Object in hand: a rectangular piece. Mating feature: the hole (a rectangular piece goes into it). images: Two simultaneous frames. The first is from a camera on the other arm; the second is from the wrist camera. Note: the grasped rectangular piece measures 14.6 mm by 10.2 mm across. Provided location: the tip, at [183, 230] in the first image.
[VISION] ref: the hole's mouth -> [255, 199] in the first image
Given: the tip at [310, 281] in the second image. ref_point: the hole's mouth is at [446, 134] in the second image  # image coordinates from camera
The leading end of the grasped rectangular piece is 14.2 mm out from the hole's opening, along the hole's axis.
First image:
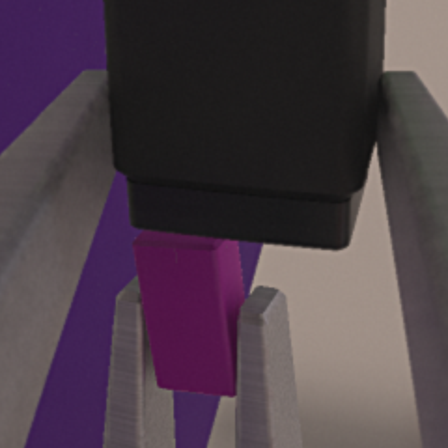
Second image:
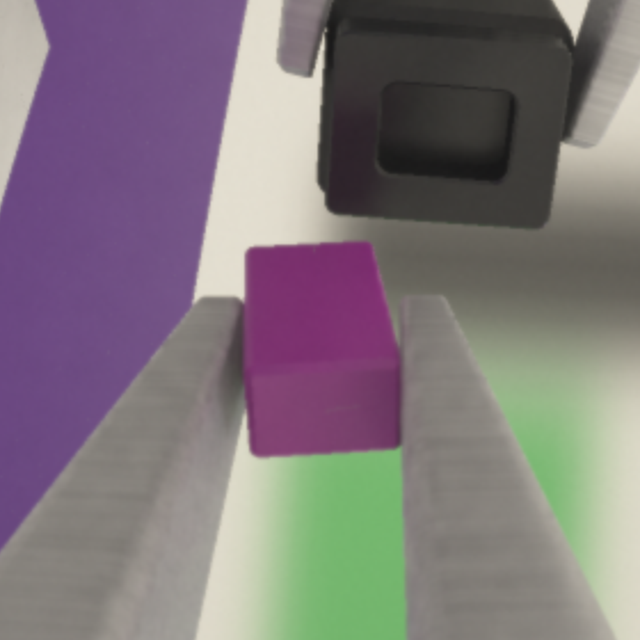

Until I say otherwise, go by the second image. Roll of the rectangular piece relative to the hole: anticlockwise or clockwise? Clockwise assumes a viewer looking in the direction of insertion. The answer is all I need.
Anticlockwise
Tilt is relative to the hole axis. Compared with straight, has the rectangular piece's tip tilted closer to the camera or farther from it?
Farther from the camera.
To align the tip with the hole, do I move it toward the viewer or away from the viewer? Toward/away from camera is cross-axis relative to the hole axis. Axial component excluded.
Toward
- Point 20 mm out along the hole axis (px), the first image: [257, 320]
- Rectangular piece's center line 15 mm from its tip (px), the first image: [195, 311]
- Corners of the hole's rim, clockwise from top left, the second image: [383, 83], [517, 94], [506, 183], [376, 173]
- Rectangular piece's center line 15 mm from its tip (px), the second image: [317, 343]
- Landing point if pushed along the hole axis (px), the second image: [316, 229]
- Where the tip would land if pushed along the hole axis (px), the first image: [179, 148]
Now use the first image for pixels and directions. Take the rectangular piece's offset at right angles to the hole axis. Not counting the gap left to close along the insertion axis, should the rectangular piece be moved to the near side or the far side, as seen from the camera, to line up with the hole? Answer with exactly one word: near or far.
near
